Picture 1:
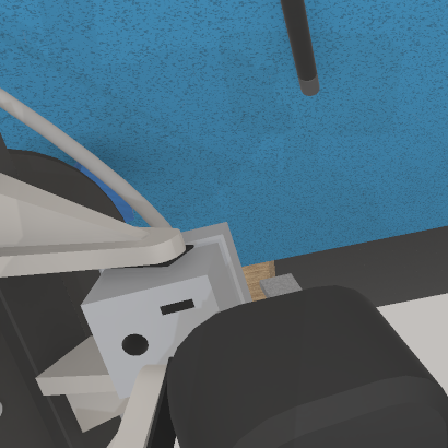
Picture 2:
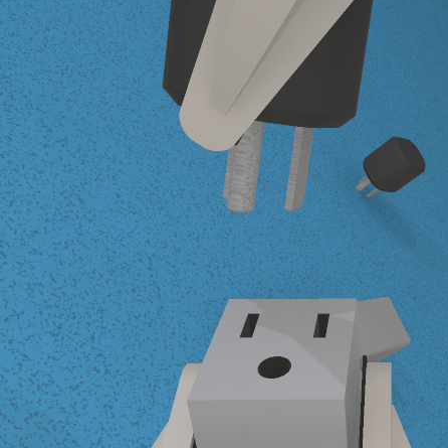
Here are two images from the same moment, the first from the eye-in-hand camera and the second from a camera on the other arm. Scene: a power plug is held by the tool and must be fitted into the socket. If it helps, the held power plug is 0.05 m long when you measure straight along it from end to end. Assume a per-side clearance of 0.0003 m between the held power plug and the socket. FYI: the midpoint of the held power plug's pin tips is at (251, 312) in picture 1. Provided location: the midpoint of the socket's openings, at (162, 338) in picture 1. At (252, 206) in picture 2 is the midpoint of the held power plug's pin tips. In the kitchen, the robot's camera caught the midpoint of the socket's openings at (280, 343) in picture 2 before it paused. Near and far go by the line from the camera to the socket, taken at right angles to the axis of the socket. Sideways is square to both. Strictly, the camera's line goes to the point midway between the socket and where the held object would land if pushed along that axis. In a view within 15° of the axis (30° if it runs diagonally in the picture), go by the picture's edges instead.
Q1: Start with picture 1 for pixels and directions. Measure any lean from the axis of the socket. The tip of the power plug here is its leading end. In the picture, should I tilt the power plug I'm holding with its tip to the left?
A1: No
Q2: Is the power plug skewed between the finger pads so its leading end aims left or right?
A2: left
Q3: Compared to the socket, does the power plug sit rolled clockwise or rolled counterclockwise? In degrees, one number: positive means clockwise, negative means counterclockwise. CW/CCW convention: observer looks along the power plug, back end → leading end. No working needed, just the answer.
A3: 12
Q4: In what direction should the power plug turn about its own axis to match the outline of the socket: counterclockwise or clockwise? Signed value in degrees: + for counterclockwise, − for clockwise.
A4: 12
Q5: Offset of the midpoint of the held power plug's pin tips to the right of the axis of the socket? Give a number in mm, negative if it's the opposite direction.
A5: 15.4
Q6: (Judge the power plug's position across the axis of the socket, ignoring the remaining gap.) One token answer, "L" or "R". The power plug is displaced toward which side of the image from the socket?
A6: R
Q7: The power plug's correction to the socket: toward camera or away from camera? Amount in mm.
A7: Away from camera, 18.4 mm.
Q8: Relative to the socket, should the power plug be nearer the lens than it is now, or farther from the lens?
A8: Farther
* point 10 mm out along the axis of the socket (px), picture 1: (152, 362)
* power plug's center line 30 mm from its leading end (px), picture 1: (300, 403)
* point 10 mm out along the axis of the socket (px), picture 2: (275, 295)
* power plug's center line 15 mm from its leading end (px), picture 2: (262, 128)
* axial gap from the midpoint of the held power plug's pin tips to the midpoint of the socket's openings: 14.6 mm
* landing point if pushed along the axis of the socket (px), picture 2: (260, 271)
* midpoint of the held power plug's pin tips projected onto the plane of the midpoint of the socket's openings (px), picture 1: (256, 280)
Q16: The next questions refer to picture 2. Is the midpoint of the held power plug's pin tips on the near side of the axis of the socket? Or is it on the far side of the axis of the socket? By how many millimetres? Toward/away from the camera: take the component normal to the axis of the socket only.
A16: far side, 24.0 mm
